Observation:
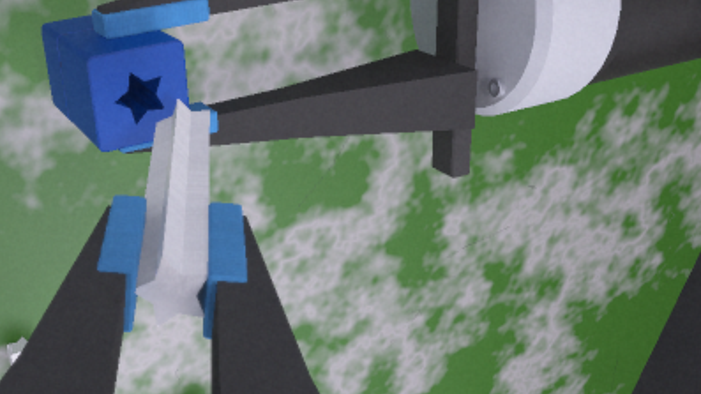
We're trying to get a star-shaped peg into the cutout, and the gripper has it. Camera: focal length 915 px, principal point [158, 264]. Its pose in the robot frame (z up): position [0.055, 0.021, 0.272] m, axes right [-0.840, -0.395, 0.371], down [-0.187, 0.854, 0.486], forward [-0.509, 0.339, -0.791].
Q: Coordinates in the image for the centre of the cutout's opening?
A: [141, 97]
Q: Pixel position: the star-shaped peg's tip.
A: [185, 125]
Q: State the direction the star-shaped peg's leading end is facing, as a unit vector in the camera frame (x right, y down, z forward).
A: [0.05, -0.47, 0.88]
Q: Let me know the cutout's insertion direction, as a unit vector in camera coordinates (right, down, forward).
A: [-0.35, -0.40, 0.85]
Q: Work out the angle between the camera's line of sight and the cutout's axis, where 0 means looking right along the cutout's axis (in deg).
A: 24.0 degrees
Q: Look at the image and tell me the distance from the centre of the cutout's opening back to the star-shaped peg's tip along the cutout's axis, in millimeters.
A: 14 mm
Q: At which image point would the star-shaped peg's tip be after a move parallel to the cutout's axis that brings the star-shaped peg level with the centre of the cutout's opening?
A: [161, 108]
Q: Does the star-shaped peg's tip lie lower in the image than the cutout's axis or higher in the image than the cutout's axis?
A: Lower
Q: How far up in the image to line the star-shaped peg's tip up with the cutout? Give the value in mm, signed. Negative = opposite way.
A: 3
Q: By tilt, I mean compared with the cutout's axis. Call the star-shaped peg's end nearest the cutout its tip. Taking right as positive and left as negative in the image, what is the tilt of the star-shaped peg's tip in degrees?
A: 23.1°
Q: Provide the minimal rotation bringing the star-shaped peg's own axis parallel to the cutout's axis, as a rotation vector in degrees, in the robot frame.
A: [12, -20, -3]
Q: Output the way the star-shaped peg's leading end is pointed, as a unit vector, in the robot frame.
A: [-0.40, -0.12, -0.91]
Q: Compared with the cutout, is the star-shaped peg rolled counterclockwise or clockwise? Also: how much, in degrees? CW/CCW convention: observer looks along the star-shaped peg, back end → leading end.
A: Clockwise, 9.4 degrees
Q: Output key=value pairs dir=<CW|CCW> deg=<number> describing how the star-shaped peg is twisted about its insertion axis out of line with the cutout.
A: dir=CW deg=9.4
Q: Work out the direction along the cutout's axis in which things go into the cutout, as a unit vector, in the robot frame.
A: [-0.07, 0.09, -0.99]
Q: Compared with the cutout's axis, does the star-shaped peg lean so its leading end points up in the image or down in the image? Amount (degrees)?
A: Up, 2.9 degrees
